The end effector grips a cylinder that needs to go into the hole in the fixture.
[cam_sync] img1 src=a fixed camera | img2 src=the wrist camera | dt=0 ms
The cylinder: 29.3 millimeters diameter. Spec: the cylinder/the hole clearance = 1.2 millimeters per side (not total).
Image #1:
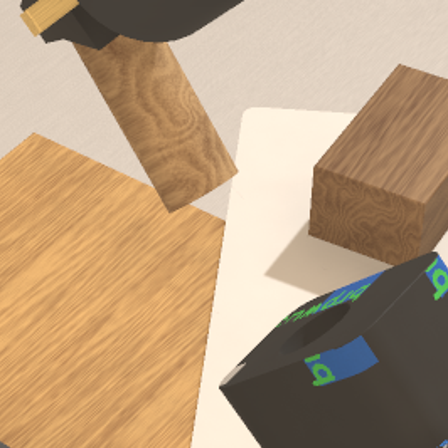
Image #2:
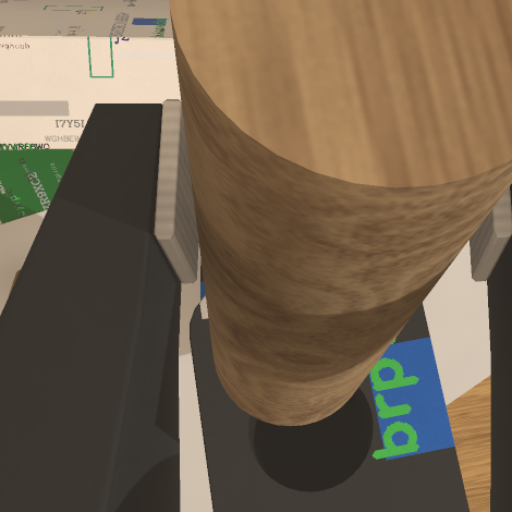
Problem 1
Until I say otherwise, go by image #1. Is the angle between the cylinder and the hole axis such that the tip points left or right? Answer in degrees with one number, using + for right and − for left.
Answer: -5
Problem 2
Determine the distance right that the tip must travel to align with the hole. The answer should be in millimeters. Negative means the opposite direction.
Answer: 5.2
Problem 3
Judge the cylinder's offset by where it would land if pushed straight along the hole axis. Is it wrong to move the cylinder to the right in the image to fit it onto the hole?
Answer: No
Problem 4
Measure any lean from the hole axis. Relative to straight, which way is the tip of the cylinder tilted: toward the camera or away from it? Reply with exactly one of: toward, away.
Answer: toward
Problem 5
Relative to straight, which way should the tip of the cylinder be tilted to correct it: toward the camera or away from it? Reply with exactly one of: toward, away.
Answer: away
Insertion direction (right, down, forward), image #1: [0.58, 0.76, 0.29]
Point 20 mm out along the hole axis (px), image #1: [284, 285]
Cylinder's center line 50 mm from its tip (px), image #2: [310, 273]
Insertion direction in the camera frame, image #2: [-0.02, 0.34, 0.94]
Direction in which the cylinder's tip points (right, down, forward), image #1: [0.50, 0.82, 0.26]
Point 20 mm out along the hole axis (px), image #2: [308, 415]
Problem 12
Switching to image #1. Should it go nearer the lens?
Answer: Yes
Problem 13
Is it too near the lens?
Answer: No
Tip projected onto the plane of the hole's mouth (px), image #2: [302, 400]
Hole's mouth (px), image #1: [314, 328]
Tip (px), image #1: [203, 192]
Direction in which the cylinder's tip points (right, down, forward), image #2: [-0.12, 0.34, 0.93]
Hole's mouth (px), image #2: [310, 426]
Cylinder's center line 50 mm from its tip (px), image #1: [133, 68]
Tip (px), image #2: [291, 347]
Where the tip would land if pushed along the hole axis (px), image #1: [301, 334]
